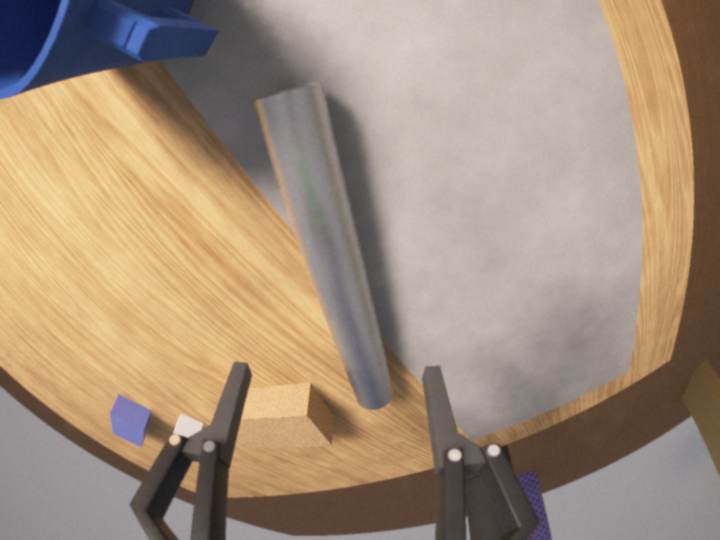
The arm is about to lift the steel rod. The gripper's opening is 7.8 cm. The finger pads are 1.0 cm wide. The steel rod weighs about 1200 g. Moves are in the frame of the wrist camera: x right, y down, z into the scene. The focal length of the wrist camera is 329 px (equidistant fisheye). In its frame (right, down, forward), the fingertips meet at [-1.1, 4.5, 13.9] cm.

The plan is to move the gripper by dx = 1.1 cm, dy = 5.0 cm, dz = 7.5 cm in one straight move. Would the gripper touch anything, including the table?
No

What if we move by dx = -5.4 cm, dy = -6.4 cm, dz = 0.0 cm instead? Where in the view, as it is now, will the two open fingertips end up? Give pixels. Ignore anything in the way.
[149, 230] and [299, 226]

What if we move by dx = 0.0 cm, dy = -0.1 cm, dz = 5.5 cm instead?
[278, 342] and [406, 344]

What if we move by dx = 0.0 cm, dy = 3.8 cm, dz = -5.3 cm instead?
[217, 508] and [443, 518]

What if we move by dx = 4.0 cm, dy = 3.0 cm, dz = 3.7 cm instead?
[341, 401] and [474, 397]
